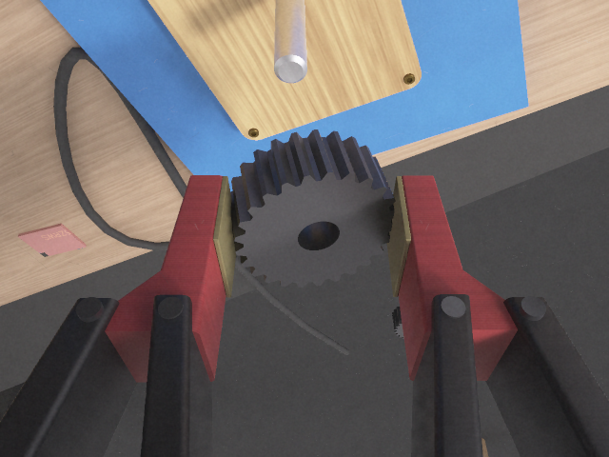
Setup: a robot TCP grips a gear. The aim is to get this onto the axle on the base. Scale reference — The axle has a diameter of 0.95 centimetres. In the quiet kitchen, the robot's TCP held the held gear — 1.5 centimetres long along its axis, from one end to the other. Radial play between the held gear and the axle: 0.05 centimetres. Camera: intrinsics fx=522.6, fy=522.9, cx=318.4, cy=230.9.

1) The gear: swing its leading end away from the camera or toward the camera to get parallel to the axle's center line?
Toward

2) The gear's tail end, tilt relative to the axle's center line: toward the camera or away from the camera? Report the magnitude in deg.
5° toward

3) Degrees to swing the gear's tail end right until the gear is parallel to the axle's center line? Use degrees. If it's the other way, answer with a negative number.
-10

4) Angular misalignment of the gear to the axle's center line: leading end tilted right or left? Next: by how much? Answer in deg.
10° left

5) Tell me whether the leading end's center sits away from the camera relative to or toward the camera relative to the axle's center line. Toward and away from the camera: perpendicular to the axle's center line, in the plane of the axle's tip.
Away

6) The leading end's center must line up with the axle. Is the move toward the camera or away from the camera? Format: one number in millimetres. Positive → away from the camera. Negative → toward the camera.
-13

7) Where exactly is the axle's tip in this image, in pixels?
x=290, y=72

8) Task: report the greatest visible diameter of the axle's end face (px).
25

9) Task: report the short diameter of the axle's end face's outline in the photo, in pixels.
21

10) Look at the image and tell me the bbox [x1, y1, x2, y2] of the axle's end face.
[278, 61, 303, 82]

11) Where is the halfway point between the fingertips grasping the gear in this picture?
x=312, y=207

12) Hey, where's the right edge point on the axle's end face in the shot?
x=303, y=71

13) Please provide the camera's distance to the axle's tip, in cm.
15.4 cm

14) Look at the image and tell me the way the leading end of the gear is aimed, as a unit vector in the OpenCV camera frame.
[-0.21, -0.73, 0.65]

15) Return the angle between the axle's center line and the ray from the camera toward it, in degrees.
36

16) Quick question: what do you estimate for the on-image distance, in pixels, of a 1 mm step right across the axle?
3.6

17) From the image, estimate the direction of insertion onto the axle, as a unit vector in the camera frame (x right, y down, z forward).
[-0.04, -0.80, 0.60]

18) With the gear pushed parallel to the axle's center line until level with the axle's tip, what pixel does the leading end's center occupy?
x=303, y=109

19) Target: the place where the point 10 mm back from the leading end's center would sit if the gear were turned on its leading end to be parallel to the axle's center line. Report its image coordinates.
x=307, y=223
